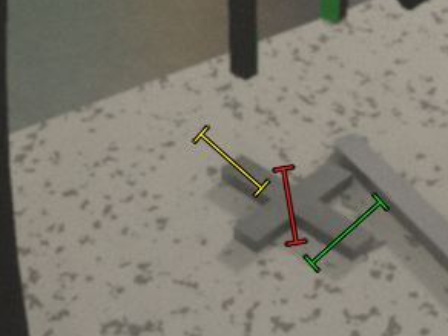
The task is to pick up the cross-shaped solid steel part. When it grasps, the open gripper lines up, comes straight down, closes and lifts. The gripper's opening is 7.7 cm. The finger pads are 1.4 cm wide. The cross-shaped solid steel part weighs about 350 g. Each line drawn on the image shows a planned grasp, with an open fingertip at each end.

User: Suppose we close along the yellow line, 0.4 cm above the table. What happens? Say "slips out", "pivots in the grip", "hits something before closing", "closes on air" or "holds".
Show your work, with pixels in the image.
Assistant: Open fingertips: (200, 134) and (261, 188)
Way in: a finger hits the cross-shaped solid steel part at (270, 178).
Answer: hits something before closing
